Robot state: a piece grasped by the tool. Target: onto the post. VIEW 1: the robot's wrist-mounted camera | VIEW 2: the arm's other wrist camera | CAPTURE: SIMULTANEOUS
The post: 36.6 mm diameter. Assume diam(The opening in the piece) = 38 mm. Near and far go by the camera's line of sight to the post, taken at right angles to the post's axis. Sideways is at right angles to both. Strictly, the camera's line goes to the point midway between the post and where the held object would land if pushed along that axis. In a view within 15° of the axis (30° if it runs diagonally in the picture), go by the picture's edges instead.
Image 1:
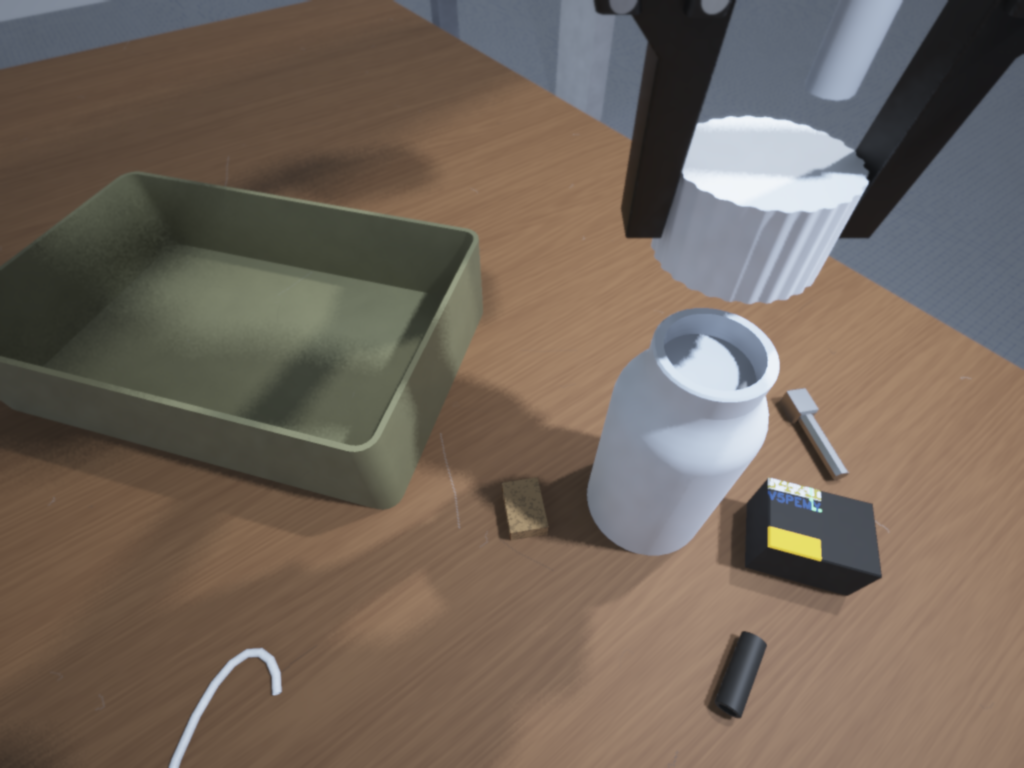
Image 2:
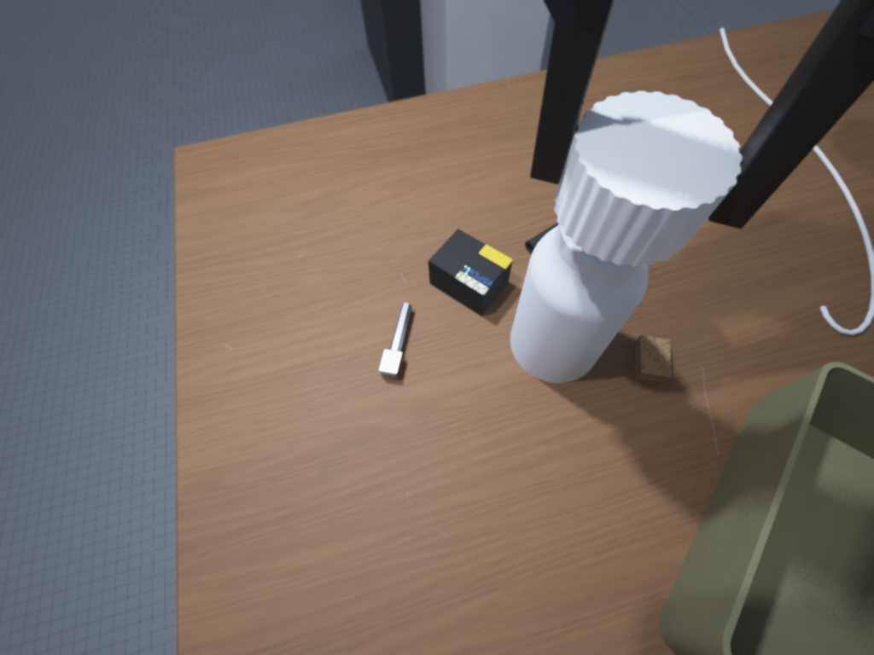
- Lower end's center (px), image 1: (732, 249)
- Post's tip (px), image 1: (715, 350)
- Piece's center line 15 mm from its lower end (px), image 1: (751, 199)
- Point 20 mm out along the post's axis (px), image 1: (738, 300)
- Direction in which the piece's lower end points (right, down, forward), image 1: [0.02, 0.63, 0.78]
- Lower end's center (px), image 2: (622, 209)
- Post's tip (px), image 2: (608, 227)
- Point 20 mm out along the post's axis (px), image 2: (626, 188)
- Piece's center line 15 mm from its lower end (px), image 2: (641, 174)
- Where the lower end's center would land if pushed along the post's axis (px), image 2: (599, 256)
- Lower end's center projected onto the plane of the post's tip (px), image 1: (705, 314)
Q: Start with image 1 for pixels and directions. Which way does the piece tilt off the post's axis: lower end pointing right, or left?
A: Right
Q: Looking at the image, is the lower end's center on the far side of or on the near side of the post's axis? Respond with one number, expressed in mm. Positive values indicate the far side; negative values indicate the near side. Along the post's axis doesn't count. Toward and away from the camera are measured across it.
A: 13.1
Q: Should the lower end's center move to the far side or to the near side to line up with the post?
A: Near side
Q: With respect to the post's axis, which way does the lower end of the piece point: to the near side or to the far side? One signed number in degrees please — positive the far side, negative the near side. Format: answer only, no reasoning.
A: -1
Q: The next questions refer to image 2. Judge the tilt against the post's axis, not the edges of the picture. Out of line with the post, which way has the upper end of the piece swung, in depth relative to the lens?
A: Toward the lens
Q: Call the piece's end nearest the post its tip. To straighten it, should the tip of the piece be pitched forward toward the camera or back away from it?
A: The tip should be pitched forward toward the camera.
